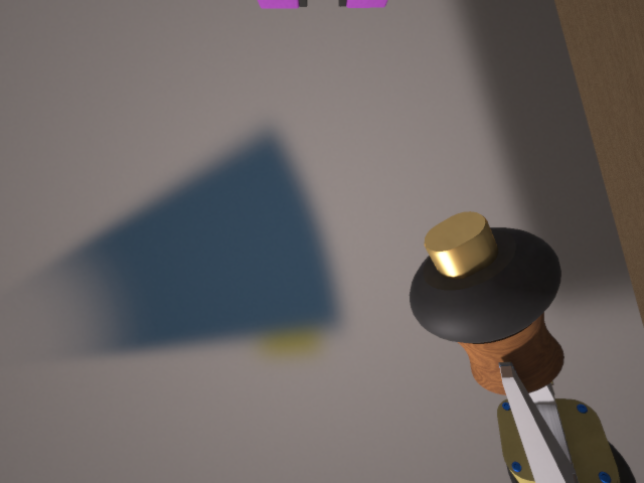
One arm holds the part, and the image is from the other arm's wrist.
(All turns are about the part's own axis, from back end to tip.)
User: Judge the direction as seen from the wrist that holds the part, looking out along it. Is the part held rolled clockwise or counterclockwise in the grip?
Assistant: Clockwise
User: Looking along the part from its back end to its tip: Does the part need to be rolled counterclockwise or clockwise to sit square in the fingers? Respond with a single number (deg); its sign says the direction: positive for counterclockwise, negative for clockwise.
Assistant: 25
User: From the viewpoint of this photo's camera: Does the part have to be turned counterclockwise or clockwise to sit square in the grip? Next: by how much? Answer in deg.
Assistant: 25° clockwise
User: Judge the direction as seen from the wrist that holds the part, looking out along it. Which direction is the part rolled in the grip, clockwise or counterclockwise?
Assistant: Clockwise
